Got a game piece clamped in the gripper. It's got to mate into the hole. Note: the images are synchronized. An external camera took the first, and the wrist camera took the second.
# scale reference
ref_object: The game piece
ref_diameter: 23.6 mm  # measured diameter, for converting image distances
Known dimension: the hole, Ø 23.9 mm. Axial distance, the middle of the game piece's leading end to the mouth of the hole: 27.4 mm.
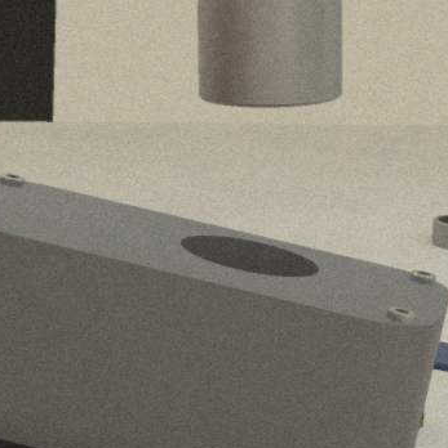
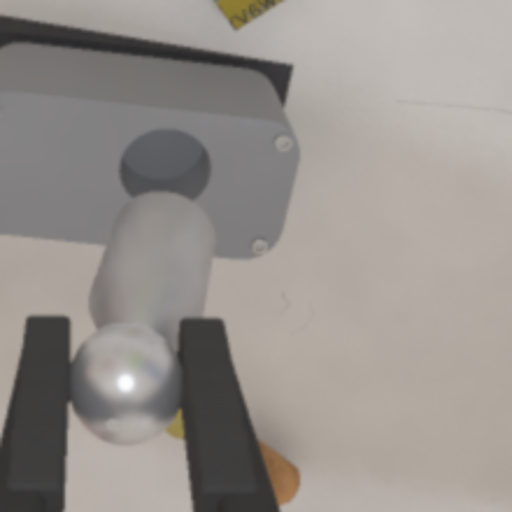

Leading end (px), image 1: (270, 96)
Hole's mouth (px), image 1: (249, 255)
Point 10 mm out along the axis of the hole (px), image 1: (261, 198)
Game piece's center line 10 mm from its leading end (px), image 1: (269, 36)
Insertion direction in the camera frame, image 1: [-0.19, 0.94, 0.28]
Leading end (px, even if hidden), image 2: (164, 234)
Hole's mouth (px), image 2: (165, 169)
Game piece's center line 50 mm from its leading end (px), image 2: (125, 385)
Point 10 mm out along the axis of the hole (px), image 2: (167, 189)
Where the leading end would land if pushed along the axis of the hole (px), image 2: (157, 176)
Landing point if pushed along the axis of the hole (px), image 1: (237, 255)
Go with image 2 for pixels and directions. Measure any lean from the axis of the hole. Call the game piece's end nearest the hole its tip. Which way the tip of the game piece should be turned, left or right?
It should be turned to the left.
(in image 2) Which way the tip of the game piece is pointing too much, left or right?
It points too much to the right.
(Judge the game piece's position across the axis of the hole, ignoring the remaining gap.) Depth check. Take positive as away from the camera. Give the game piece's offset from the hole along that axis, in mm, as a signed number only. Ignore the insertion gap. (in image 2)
+1.6
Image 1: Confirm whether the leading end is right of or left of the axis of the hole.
Left
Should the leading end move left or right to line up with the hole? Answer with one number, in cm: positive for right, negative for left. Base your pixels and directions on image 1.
0.20
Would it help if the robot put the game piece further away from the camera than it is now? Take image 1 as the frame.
Yes
